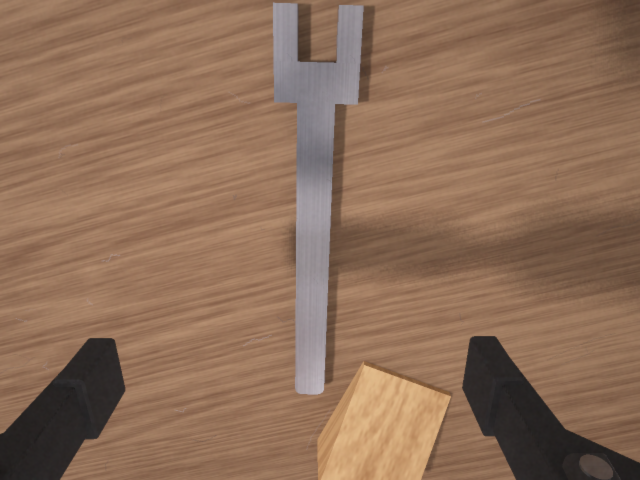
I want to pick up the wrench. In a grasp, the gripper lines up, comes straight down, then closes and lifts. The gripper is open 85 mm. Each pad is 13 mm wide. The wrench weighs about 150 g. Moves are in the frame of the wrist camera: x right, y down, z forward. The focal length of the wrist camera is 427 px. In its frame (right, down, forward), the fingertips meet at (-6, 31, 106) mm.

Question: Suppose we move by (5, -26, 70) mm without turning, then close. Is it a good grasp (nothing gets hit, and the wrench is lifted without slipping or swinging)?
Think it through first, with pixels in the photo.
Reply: Open fingertips: (211, 251) and (418, 251)
Their height above the table: 4 mm
Way in: clear.
The fingers overlap it by 3 mm from their tips.
Width at the pads: 13 mm
Once gripped, the pads press on it head-on.
Weight: about 150 g
Center of mass: (313, 213), 16 mm horizontally from the middle of where it's gripped
The pads can hold that.
Answer: Yes
